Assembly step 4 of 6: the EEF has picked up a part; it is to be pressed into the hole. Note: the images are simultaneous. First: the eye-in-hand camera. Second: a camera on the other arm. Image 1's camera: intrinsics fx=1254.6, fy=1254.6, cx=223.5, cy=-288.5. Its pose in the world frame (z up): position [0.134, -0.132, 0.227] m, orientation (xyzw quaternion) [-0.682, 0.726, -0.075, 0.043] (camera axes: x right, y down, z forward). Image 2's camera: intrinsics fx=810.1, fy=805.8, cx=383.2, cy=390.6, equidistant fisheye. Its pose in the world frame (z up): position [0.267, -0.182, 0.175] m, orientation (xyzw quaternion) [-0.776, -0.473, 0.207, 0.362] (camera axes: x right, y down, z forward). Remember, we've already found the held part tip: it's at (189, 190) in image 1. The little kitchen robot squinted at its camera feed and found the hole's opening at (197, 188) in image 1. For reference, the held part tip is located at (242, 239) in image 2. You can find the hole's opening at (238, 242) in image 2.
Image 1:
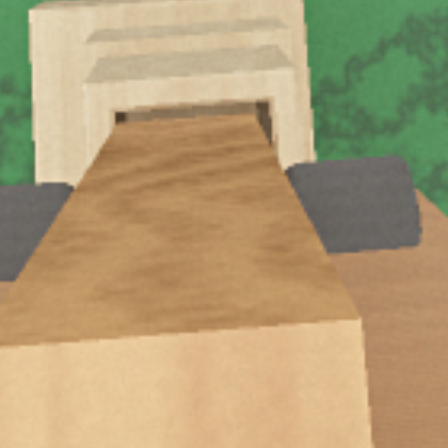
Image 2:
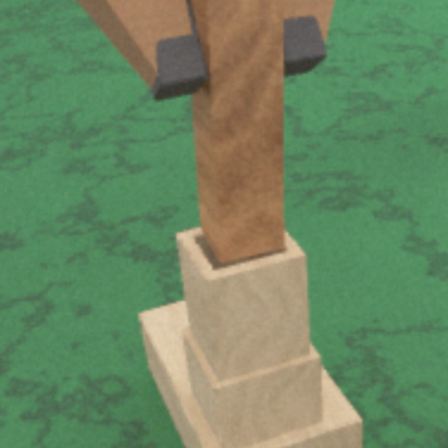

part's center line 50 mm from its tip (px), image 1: (186, 290)
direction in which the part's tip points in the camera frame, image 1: [-0.02, 0.22, 0.97]
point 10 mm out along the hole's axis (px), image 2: (235, 205)
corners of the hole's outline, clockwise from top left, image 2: (192, 235), (260, 218), (287, 250), (214, 269)
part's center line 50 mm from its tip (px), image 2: (234, 41)
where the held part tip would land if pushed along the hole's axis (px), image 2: (242, 241)
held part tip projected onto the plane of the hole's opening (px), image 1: (189, 189)

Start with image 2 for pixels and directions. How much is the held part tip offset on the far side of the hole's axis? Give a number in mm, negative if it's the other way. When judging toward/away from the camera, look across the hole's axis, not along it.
0

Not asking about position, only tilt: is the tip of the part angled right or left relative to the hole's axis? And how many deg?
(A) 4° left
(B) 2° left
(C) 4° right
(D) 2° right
B

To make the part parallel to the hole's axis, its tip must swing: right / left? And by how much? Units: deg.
right, 2°

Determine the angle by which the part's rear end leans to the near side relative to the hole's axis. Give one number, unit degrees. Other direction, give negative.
3

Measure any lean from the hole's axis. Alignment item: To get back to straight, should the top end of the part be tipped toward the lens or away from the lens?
The top end should be tipped 3° away from the lens.

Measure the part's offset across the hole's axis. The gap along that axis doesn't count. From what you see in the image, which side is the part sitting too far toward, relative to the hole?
The right

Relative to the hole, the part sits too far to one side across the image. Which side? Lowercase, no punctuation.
right

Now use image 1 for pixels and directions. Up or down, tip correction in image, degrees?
Up 3°

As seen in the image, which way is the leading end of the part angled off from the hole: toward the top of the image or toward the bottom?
bottom

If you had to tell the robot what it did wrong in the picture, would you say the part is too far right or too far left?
I'd say it's too far left.

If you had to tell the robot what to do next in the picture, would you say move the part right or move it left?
I'd say move it right.
